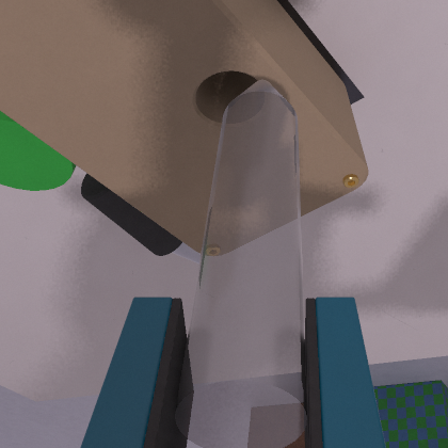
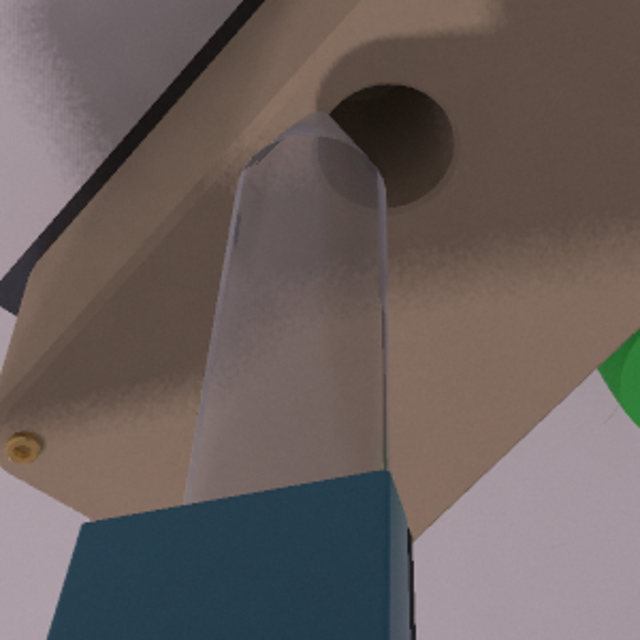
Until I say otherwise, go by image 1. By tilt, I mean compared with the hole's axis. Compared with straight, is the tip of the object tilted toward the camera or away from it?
The tip is tilted 8° away from the camera.
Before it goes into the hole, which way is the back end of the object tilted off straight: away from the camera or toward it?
The back end is tilted 8° toward the camera.
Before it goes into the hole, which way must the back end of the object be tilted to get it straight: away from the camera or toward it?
The back end must be tilted 8° away from the camera.
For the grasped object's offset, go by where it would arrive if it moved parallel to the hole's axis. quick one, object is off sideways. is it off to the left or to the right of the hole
to the right
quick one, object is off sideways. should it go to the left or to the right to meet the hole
to the left
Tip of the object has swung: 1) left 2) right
2
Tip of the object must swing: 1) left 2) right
1
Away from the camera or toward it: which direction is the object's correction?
Away from the camera.
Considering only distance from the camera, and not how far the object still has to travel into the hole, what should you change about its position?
Move it farther from the camera
